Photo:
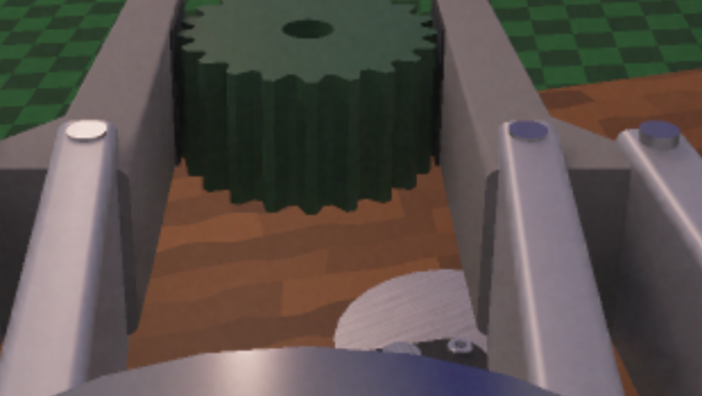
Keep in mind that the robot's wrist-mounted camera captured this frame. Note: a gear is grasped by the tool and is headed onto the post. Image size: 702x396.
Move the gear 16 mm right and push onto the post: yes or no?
Yes. It's already straight, so go ahead.
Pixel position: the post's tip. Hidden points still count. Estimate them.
x=401, y=353
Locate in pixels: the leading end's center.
x=308, y=150
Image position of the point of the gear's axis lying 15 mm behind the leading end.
x=308, y=64
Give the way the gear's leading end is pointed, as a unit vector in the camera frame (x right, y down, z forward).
[0.00, 0.93, 0.37]
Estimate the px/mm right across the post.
5.9
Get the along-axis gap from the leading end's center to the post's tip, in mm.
39
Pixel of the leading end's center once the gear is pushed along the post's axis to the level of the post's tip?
x=307, y=350
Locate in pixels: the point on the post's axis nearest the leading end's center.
x=409, y=152
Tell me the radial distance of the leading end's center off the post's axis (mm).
16
